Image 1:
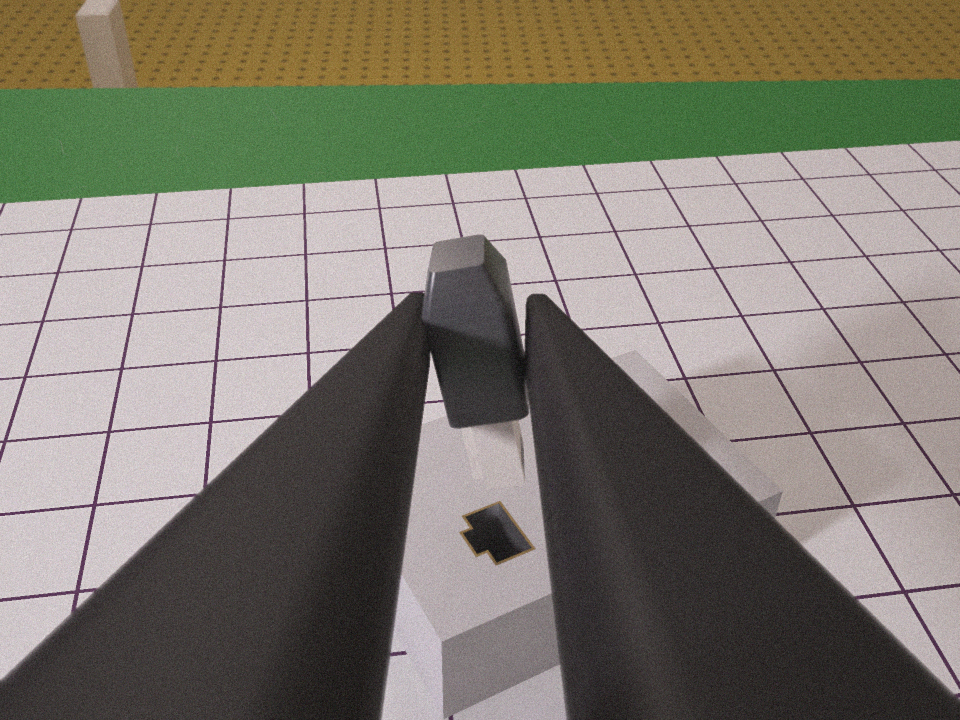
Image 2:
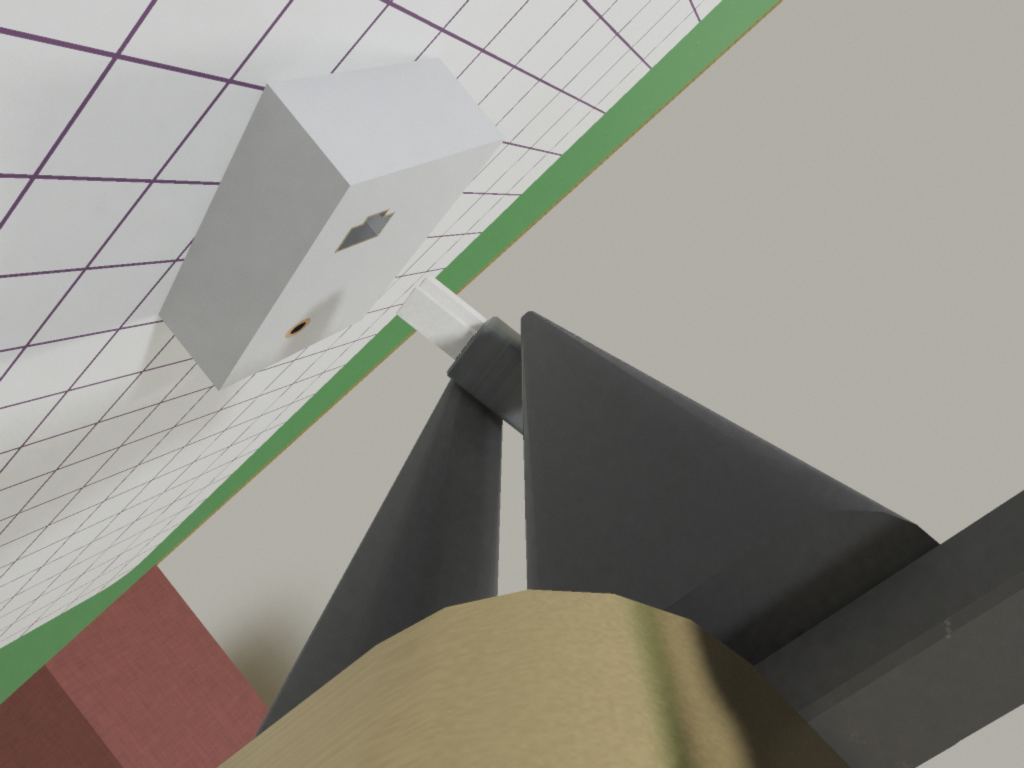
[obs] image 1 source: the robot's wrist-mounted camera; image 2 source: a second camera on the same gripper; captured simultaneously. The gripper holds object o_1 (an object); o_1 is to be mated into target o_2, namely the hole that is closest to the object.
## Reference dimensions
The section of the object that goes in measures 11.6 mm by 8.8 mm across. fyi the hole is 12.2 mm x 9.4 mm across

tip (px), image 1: (505, 467)
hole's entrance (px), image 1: (498, 532)
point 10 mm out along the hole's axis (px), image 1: (499, 494)
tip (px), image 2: (412, 297)
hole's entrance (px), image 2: (365, 232)
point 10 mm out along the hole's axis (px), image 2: (395, 270)
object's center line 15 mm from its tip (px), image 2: (470, 343)
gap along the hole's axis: 16.4 mm
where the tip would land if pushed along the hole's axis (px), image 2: (362, 235)
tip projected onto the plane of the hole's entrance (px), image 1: (503, 530)
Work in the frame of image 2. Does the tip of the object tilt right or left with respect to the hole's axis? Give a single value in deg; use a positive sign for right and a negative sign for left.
-13
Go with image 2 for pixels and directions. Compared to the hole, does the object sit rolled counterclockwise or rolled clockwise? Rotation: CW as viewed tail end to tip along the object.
clockwise
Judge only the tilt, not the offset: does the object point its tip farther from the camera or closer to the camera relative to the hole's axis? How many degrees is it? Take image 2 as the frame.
4° closer
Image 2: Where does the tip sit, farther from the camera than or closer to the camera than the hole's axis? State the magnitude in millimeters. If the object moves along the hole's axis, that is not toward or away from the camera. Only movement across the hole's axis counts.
0.6 mm farther
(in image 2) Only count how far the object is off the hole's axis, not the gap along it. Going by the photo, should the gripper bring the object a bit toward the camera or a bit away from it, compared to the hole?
A bit toward the camera, 0.6 mm.
